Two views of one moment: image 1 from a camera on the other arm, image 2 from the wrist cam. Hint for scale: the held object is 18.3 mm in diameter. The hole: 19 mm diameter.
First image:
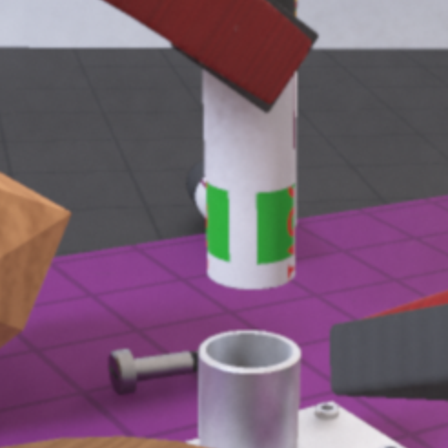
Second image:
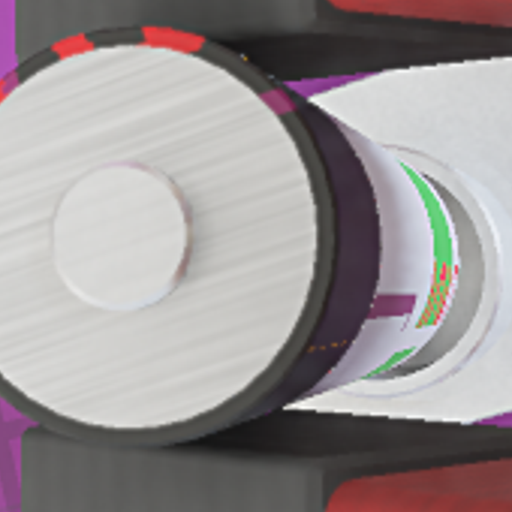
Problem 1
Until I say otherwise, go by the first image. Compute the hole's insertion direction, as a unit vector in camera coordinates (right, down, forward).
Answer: [-0.07, 0.88, 0.48]
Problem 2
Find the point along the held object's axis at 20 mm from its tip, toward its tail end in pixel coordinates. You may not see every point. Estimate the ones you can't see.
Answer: (250, 181)
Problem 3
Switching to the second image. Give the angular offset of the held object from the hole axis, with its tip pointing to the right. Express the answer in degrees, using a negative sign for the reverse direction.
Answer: -1
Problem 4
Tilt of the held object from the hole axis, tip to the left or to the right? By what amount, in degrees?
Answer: 1° left
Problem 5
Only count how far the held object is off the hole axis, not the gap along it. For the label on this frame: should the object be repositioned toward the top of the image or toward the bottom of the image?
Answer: Bottom
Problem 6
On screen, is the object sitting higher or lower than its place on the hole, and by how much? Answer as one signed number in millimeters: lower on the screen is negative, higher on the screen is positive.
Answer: +0.8 mm
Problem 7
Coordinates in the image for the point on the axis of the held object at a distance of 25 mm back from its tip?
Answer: (284, 254)
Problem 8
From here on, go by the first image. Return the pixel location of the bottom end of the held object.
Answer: (251, 274)
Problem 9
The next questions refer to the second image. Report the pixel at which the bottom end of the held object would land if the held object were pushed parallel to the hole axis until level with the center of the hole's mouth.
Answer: (372, 261)
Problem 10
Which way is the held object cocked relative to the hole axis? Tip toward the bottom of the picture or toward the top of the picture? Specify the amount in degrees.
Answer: 1° down
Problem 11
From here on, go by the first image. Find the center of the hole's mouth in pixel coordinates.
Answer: (249, 350)
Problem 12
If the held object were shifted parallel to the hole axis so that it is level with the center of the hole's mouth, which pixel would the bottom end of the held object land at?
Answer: (250, 351)
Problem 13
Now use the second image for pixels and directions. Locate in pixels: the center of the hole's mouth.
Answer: (373, 270)
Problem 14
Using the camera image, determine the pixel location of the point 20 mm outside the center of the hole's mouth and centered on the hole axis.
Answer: (335, 271)
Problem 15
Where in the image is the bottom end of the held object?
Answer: (339, 261)
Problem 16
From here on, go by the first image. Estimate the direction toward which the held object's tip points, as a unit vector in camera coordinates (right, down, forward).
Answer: [-0.05, 0.87, 0.50]
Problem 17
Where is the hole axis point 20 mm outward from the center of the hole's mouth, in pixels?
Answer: (250, 262)
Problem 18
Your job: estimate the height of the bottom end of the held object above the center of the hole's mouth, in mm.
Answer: 17.7
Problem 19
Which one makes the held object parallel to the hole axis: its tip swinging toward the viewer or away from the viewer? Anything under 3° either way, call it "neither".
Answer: neither
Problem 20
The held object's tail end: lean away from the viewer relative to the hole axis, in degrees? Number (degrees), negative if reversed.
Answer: -1
